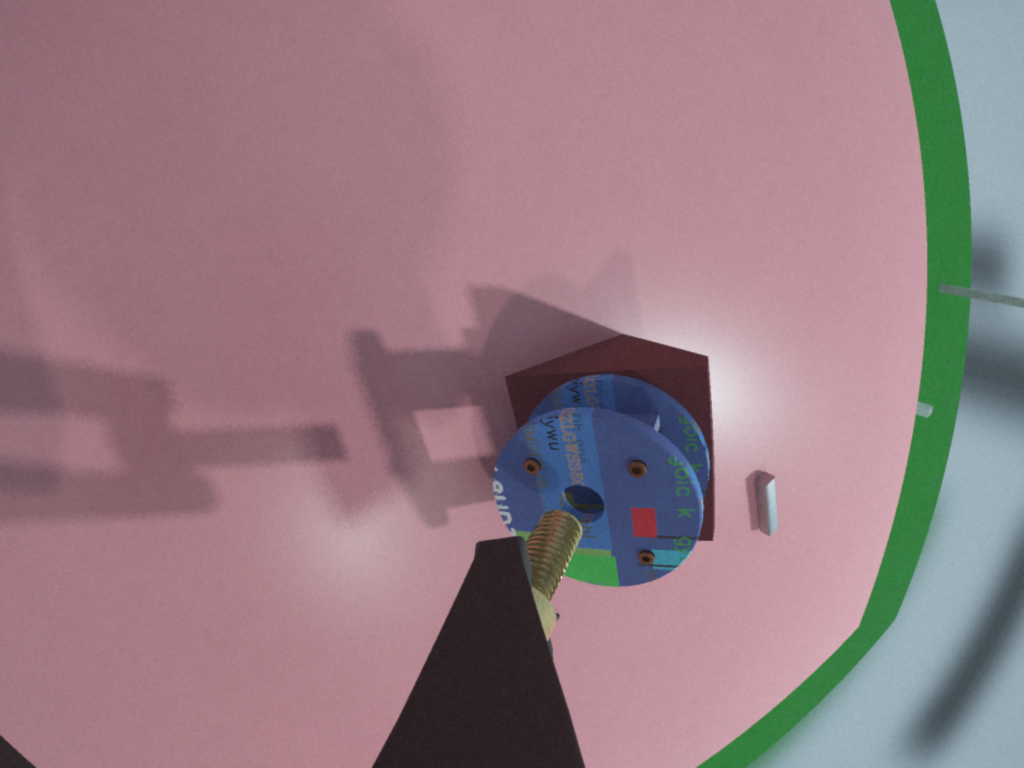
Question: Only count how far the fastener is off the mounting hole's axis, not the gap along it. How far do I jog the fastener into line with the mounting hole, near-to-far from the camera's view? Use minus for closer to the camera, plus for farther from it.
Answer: -0.7 mm
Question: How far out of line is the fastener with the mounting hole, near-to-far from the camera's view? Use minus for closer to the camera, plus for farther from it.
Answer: +0.7 mm
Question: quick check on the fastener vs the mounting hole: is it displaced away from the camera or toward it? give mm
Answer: away from the camera, 0.7 mm
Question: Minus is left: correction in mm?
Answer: 1.7 mm
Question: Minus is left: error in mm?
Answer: -1.7 mm
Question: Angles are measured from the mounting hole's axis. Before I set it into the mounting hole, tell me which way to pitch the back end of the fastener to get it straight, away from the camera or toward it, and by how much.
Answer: Away from the camera by 3°
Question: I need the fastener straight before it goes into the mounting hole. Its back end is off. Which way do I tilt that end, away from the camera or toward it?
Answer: Away from the camera.
